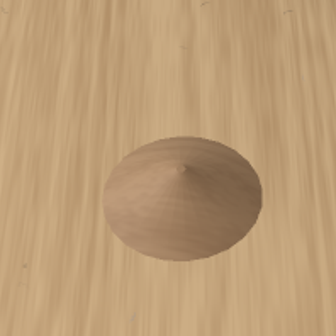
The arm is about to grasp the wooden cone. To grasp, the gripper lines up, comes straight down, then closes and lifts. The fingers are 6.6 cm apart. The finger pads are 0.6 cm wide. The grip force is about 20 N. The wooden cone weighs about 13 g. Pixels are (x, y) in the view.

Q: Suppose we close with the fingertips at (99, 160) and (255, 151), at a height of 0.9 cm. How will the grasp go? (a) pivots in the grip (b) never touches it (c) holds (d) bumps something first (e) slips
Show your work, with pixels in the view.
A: Way in: clear.
The fingers overlap it by 0.3 cm from their tips.
They meet a corner or a slope.
That's too steep for friction to hold.
Answer: e
